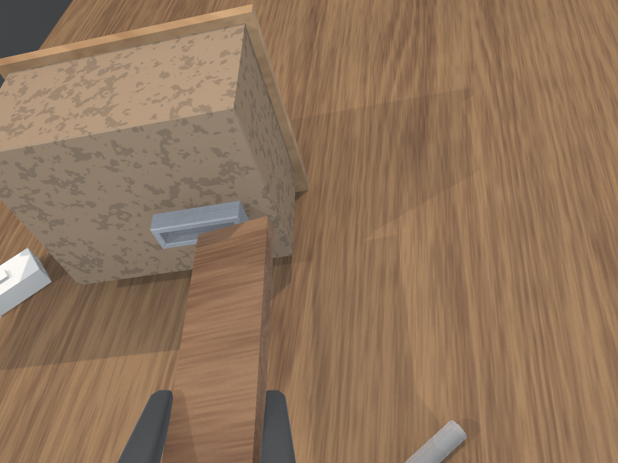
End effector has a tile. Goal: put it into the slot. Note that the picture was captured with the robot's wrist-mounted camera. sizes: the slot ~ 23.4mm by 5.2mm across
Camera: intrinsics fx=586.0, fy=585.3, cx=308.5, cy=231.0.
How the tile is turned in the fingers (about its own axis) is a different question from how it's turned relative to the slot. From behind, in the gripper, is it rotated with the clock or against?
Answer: against

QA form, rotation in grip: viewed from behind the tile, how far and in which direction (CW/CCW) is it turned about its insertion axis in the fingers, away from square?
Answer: 22° CCW

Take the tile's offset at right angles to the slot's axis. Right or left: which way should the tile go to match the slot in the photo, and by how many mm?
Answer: Left, 10.7 mm

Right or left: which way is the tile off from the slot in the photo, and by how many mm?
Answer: Right, 10.7 mm

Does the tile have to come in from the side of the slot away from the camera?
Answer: No

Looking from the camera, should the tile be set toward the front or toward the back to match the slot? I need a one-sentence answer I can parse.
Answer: It should be set toward the back.

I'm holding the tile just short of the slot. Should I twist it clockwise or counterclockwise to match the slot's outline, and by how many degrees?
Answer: Clockwise, 9 degrees.
